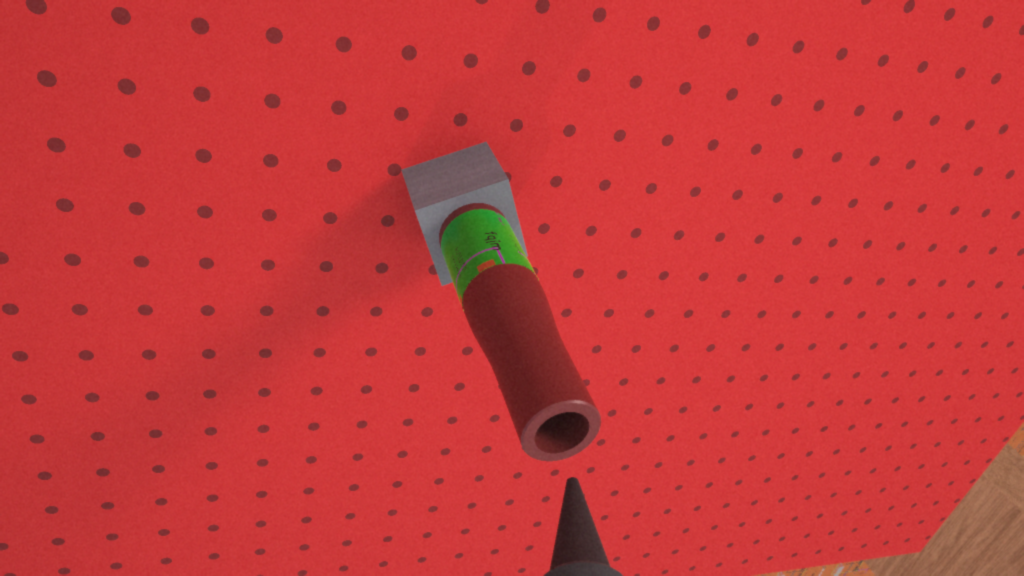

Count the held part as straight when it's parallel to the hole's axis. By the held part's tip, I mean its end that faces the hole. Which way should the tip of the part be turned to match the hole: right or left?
Left
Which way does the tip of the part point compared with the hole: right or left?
Right
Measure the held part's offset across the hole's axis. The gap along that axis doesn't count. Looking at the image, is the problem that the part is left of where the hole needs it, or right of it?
It's left of it.
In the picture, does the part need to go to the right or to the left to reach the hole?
It needs to go to the right.
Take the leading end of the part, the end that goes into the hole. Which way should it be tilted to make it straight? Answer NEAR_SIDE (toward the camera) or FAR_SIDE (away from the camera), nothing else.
NEAR_SIDE
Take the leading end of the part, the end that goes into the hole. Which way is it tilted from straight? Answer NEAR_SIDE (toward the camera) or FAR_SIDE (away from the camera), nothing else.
FAR_SIDE
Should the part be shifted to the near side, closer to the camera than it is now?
No
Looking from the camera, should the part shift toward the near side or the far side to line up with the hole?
Far side
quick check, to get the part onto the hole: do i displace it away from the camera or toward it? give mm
away from the camera, 3 mm
